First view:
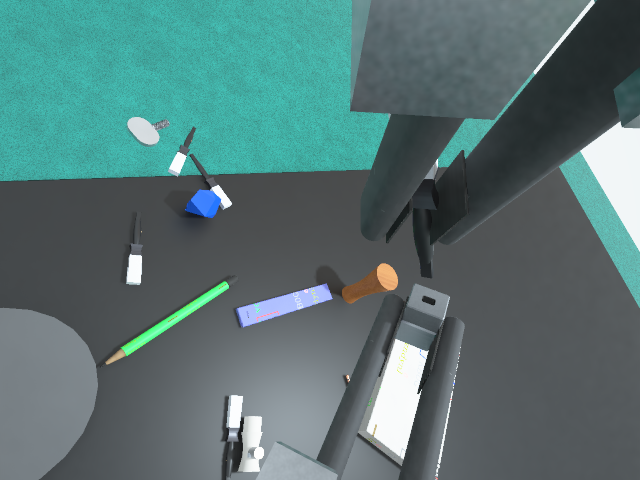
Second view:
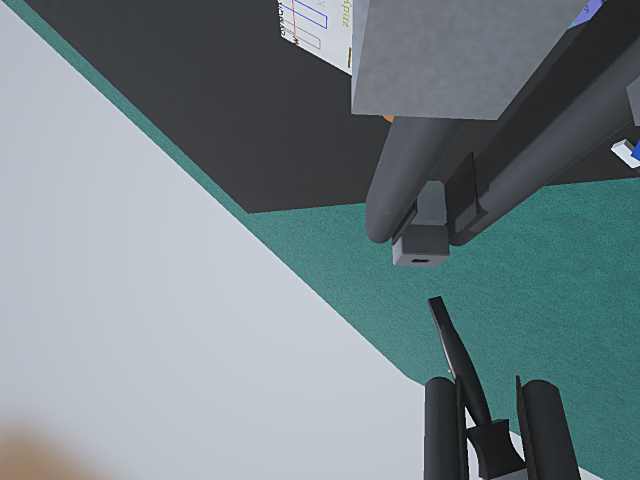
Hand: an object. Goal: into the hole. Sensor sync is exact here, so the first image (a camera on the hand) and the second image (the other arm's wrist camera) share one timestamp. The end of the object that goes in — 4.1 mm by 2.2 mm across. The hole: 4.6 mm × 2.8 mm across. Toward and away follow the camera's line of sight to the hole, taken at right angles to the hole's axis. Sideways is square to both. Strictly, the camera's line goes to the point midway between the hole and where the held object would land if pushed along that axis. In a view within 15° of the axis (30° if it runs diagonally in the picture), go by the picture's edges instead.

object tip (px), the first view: [427, 275]
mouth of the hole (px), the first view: [428, 300]
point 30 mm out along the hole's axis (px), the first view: [453, 242]
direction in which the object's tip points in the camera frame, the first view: [0.24, 0.71, 0.66]
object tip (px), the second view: [433, 298]
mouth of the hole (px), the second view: [420, 260]
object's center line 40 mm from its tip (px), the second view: [496, 453]
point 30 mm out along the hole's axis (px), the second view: [426, 370]
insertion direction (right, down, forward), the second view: [0.03, -0.94, 0.34]
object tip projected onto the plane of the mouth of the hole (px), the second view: [431, 263]
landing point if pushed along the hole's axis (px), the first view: [420, 293]
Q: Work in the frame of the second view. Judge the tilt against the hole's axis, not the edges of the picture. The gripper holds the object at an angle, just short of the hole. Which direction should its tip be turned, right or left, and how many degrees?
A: Right, 17 degrees
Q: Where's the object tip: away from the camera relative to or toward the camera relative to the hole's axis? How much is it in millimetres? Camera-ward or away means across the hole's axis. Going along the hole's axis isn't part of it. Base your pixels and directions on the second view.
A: away, 2.6 mm
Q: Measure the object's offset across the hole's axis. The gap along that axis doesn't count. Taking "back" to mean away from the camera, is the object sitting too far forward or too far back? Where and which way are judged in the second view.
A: too far back
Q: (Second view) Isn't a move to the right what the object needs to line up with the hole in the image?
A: No
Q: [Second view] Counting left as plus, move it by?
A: 3.0 mm
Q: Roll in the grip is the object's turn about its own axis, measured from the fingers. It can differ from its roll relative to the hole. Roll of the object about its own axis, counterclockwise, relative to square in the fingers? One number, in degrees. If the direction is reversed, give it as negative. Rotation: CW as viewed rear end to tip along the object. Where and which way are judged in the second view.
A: -23
